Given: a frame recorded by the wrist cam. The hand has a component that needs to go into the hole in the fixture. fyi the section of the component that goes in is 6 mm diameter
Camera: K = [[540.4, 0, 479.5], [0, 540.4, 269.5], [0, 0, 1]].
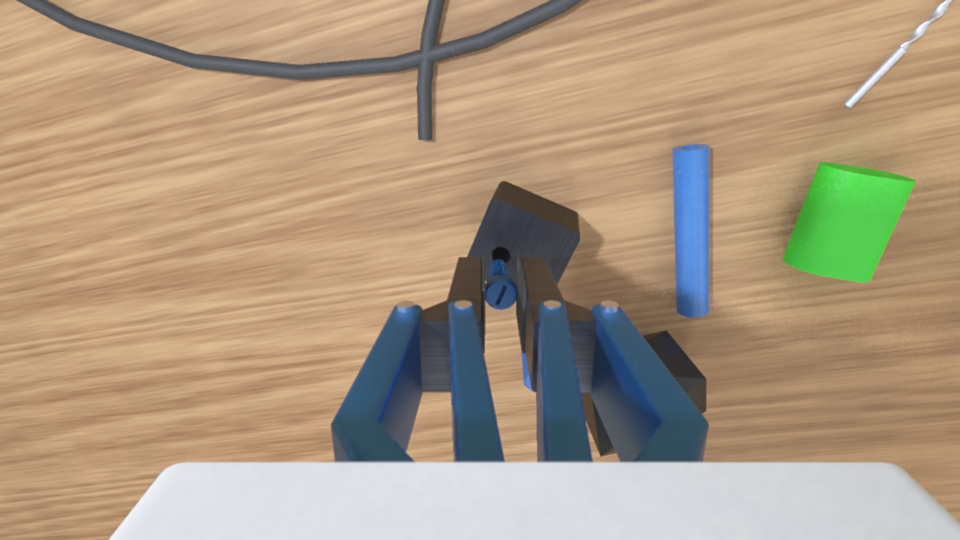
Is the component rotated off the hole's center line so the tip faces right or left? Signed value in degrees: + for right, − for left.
-8

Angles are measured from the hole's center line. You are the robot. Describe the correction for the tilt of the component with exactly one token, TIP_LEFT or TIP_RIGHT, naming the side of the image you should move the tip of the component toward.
TIP_RIGHT

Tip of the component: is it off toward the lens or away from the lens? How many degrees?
Away from the lens, 4°

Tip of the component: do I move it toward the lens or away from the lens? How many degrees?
Toward the lens, 4°

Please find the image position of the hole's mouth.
[500, 256]

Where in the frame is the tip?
[498, 266]

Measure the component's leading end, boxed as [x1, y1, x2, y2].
[491, 259, 505, 272]

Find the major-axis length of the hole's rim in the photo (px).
18

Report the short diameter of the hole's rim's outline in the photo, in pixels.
17

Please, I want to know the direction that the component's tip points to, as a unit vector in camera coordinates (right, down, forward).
[0.00, -0.35, 0.94]

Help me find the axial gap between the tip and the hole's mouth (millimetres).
8.3

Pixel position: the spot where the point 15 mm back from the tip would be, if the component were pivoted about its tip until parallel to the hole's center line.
[493, 281]

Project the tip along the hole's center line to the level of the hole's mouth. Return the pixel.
[500, 258]

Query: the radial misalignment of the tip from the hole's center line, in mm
1.1
